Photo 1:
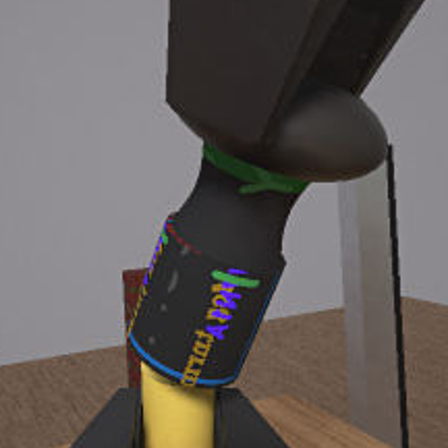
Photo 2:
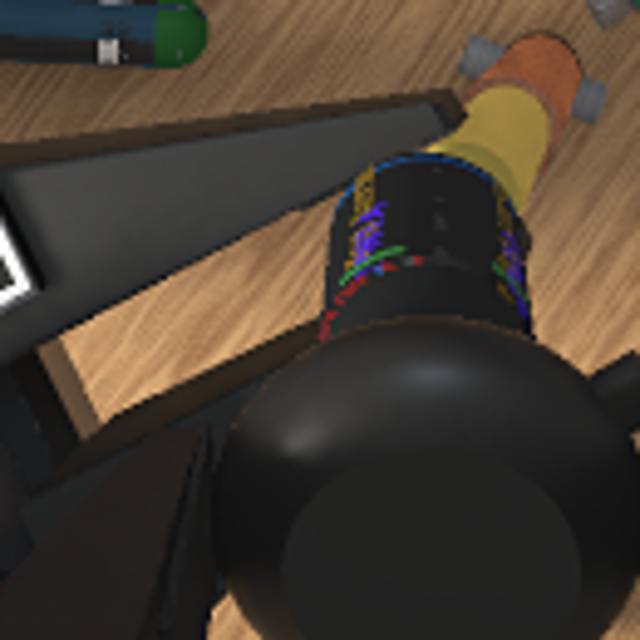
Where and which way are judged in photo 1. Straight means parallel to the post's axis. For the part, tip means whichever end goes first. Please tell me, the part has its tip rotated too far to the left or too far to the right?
Too far to the left.
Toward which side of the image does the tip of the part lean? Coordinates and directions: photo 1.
Left
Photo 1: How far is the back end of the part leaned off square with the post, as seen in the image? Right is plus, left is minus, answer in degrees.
19°
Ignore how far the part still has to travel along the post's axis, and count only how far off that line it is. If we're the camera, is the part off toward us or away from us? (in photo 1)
toward us
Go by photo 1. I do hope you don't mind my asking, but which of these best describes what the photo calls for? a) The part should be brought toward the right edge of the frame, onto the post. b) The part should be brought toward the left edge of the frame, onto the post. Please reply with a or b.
b
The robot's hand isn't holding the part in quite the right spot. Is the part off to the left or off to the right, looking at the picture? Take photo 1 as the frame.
It's off to the right.
